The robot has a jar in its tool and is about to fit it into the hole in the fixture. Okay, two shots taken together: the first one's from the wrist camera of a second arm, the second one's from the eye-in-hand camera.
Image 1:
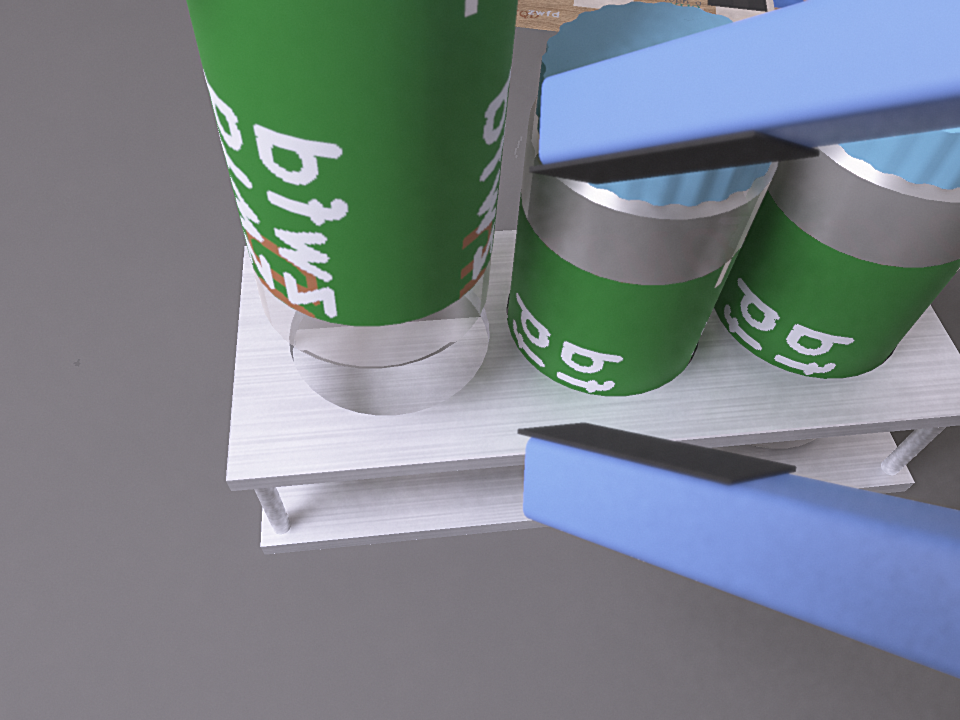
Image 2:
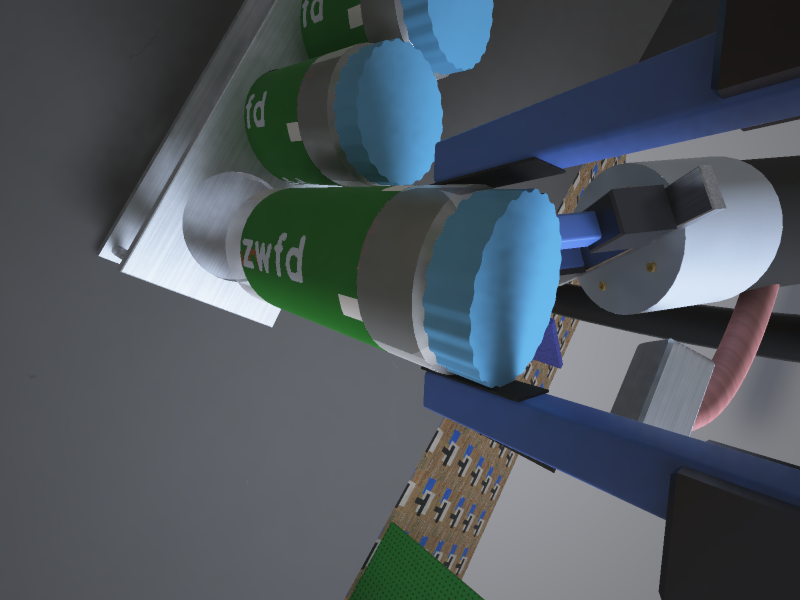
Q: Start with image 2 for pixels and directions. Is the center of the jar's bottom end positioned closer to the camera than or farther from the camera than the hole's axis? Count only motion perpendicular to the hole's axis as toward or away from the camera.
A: farther
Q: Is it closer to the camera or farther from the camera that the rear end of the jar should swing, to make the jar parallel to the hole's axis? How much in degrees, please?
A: farther, 1.8°
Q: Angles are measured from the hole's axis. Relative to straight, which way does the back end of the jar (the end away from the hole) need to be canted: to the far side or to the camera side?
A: Far side
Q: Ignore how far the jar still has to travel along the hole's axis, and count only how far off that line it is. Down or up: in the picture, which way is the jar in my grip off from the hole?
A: down
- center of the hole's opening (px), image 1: [390, 330]
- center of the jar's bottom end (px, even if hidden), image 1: [376, 284]
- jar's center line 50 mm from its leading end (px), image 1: [362, 88]
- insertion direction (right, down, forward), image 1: [-0.04, 0.58, 0.82]
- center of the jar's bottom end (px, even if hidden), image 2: [282, 247]
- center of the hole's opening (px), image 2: [242, 229]
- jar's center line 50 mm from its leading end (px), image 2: [353, 261]
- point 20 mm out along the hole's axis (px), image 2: [263, 234]
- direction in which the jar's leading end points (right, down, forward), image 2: [-0.74, -0.20, 0.64]
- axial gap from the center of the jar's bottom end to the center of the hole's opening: 26.8 mm
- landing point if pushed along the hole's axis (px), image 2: [253, 240]
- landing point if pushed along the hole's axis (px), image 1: [383, 353]
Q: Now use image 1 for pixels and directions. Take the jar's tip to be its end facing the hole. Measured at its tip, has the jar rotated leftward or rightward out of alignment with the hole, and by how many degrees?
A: Leftward, 1.8°
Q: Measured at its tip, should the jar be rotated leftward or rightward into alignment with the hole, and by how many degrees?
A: Rightward, 1.8°
